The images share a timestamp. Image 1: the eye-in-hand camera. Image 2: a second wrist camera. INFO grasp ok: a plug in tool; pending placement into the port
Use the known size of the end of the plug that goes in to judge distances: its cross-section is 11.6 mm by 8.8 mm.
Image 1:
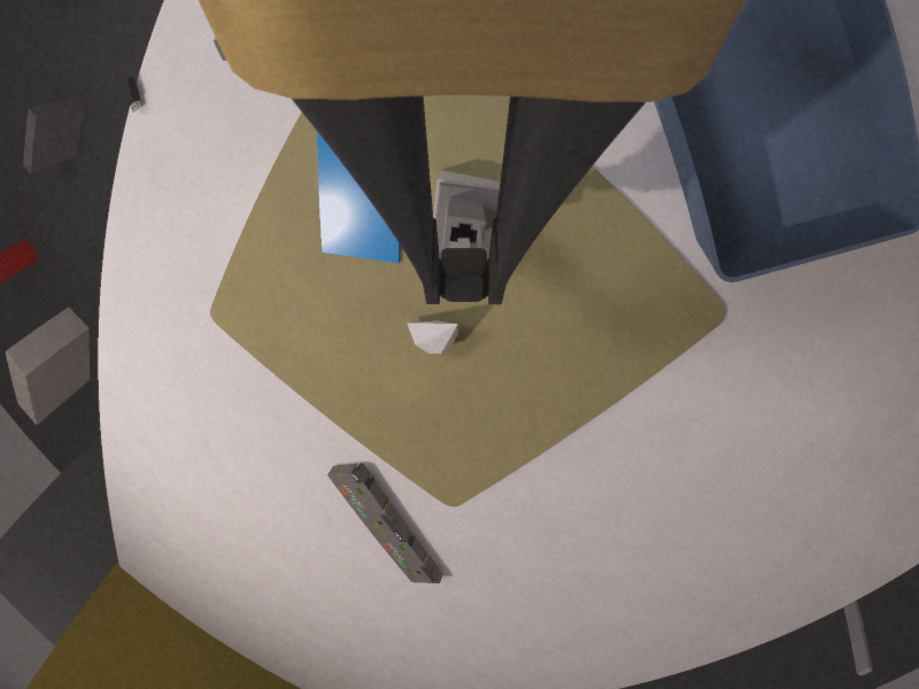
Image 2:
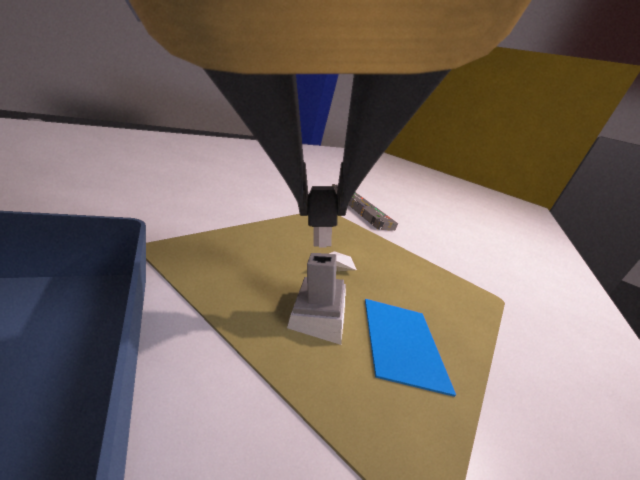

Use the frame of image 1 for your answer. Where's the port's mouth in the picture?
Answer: x=463, y=235
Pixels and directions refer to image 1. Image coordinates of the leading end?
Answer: x=463, y=249
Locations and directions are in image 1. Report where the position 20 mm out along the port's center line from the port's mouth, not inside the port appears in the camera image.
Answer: x=464, y=252
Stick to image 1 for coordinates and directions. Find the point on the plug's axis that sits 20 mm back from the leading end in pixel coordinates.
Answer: x=463, y=268
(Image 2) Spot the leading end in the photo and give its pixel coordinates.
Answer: x=322, y=244
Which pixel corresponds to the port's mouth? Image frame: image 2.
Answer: x=322, y=258
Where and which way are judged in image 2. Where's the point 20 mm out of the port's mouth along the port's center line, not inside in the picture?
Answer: x=322, y=230
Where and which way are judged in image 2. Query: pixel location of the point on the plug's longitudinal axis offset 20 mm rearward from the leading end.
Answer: x=322, y=215
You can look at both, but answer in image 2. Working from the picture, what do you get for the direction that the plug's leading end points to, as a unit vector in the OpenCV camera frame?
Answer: [0.00, 0.92, 0.40]
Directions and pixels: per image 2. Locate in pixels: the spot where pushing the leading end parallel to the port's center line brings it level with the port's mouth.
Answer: x=322, y=256
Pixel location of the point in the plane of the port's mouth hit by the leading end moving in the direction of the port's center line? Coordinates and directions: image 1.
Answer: x=463, y=242
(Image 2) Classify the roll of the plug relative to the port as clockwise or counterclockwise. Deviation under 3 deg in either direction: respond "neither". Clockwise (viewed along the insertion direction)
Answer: counterclockwise
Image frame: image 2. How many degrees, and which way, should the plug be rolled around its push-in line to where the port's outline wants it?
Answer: 8° clockwise.
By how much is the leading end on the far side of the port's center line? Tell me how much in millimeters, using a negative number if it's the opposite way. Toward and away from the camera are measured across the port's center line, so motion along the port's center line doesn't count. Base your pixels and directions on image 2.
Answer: 3.1
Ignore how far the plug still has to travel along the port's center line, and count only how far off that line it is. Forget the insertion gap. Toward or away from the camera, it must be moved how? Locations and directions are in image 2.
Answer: Toward the camera
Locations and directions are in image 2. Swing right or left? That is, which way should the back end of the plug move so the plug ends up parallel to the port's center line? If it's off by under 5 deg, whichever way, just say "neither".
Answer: neither
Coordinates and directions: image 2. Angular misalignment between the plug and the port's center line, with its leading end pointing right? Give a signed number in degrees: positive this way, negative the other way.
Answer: 0
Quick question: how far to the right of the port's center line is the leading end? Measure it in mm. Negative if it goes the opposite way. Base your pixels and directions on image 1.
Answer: -0.3
